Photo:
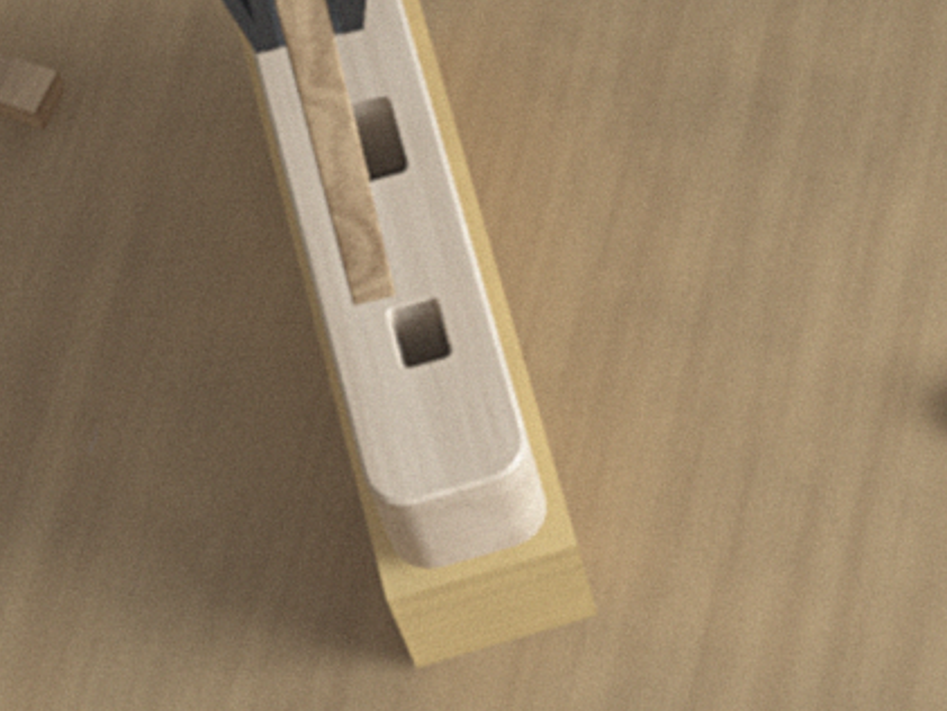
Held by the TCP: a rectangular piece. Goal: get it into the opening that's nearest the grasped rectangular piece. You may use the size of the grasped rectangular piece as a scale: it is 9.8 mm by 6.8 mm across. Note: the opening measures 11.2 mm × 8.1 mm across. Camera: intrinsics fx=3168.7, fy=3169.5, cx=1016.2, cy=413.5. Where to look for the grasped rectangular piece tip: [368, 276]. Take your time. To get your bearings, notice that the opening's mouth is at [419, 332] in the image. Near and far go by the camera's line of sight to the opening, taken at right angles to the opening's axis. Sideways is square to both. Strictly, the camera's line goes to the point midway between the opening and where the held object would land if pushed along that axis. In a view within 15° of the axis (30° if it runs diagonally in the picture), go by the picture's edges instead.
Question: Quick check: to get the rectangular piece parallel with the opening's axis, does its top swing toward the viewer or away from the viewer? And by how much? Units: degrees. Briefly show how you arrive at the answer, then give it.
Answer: If it were straight, the rectangular piece would be seen about 30° from end-on
It's seen about 36° from end-on
Its top leans 36 - 30 = 6° away from the viewer, so its bottom points toward the viewer
So: toward, 6°
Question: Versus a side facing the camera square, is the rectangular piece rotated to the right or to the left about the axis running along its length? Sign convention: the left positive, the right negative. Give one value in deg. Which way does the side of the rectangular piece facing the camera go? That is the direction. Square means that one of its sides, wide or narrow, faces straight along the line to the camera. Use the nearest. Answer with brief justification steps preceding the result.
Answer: Across its bottom, its midline runs from [346, 281] to [389, 270]
Square to the camera, that would run from [346, 281] to [389, 271]
So it's rolled about 1° to the right
So: -1
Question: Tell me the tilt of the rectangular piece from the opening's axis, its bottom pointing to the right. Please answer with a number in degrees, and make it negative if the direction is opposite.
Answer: -4
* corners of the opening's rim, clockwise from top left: [387, 310], [435, 296], [452, 355], [403, 368]
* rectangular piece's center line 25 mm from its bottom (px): [344, 179]
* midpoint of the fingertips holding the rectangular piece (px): [303, 15]
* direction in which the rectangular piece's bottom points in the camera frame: [-0.03, 0.54, 0.84]
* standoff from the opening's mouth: 21.9 mm
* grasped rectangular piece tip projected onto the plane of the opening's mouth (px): [391, 339]
